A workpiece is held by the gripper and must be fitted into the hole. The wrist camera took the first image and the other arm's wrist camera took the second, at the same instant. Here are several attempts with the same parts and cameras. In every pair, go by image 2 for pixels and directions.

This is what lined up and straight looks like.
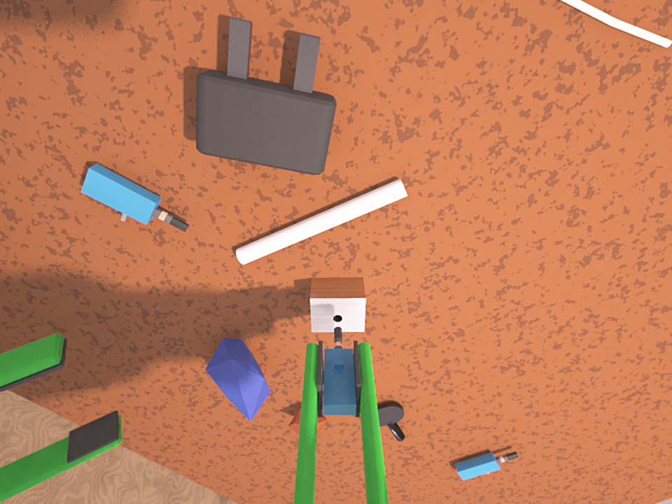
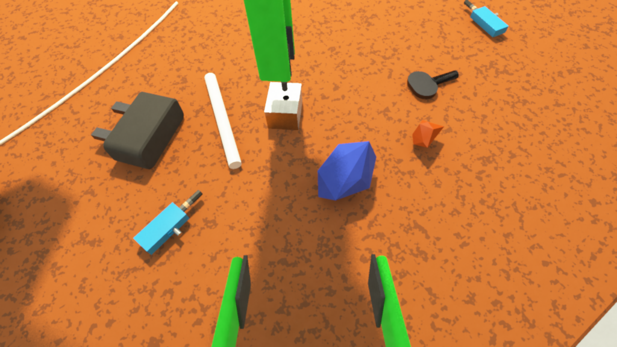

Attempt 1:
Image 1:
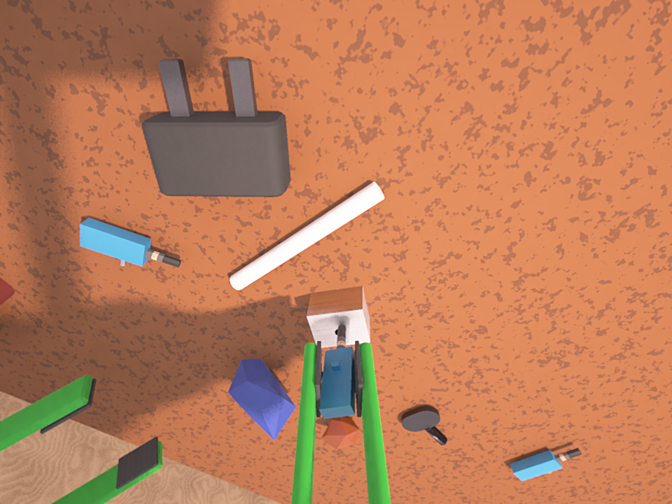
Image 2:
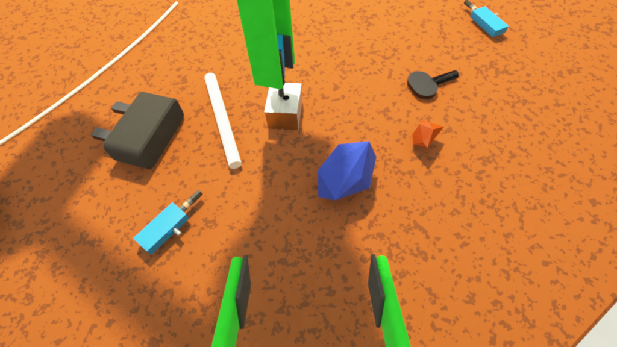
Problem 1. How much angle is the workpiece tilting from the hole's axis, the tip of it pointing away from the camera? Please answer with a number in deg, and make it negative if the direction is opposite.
1
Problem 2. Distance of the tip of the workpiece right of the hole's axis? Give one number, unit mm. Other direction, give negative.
-2.6

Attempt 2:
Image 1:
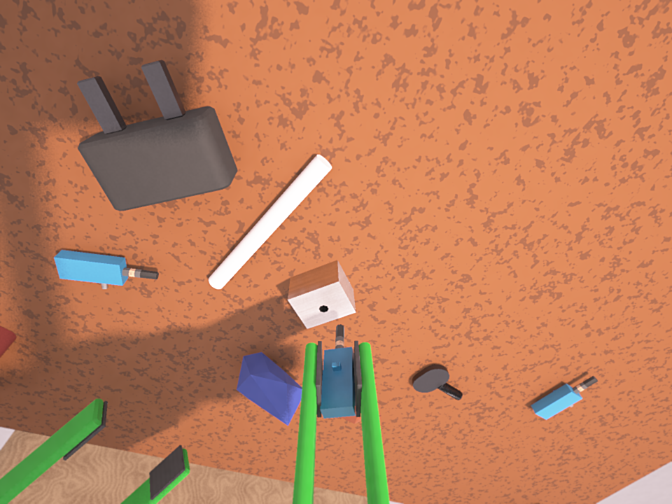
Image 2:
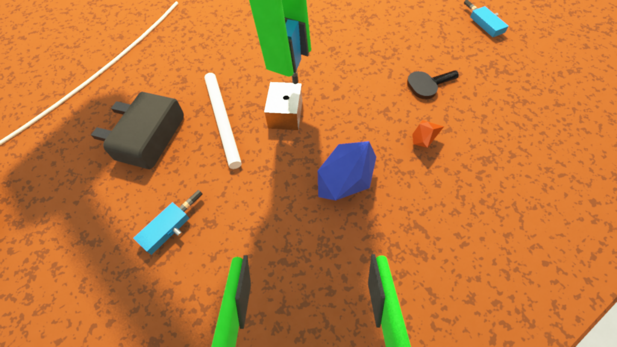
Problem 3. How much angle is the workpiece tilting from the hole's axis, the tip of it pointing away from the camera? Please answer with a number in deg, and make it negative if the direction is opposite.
4
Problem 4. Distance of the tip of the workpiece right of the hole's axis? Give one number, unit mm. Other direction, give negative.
6.8

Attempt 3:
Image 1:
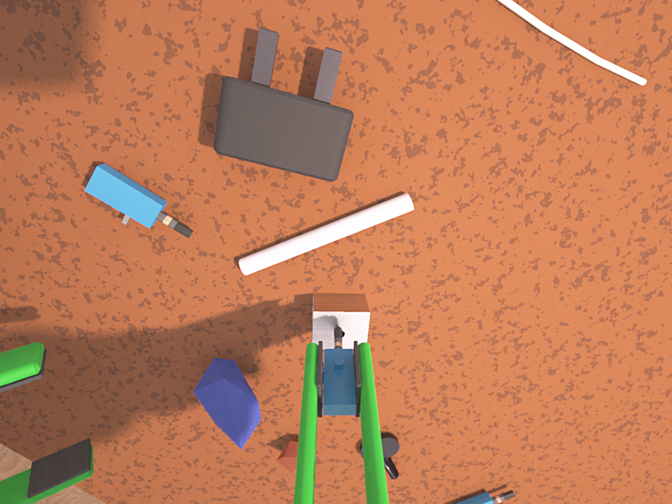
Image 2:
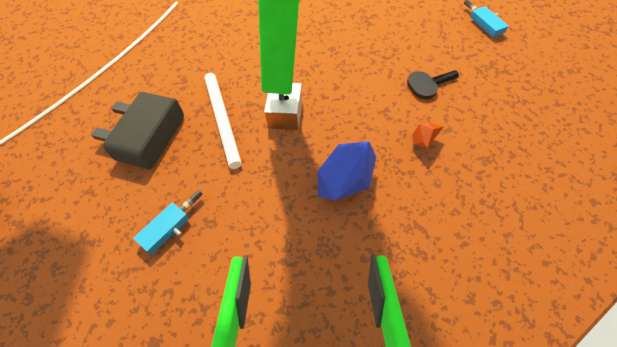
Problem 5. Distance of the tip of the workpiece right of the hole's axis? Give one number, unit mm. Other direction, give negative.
-3.0

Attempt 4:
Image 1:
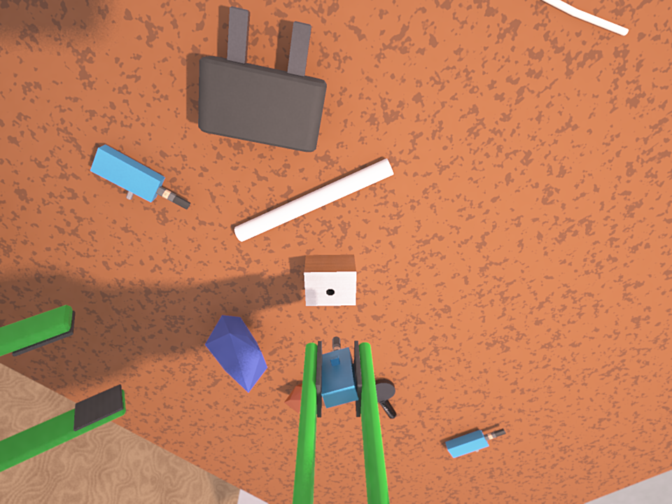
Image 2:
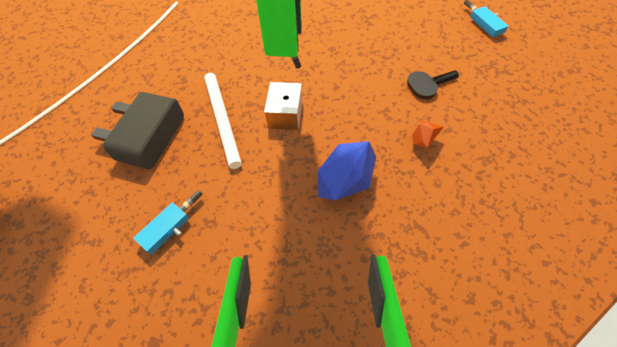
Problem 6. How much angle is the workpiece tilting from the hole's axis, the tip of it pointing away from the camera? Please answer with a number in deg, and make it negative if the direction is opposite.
-4
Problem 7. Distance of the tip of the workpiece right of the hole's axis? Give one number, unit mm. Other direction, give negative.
9.3
